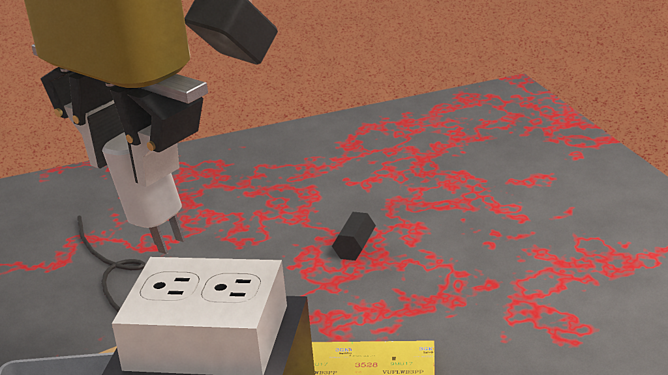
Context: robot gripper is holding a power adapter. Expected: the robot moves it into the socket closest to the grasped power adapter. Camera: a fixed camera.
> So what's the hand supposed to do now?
Swing the power adapter's top 8° to the right and 3° toward the viewer, pivoting on its tip. Roll it 30° anticlockwise, as seen from its top. Shift the power adapter 2 mm to the left and 4 mm toward the viewer. Then slide it straight in.

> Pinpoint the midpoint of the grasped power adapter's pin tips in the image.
x=166, y=245

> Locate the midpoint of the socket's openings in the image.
x=169, y=285

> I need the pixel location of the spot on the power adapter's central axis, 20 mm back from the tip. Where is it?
x=155, y=213

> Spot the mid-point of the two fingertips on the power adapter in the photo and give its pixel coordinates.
x=134, y=166

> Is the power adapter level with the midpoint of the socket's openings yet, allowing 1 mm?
No

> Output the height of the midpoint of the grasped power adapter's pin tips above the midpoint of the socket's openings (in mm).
23 mm

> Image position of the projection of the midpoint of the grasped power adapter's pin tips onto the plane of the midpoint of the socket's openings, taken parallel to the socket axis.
x=172, y=281

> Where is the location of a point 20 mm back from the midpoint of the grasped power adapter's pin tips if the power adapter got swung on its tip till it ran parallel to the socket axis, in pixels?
x=160, y=213

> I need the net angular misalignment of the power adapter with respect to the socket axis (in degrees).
9°
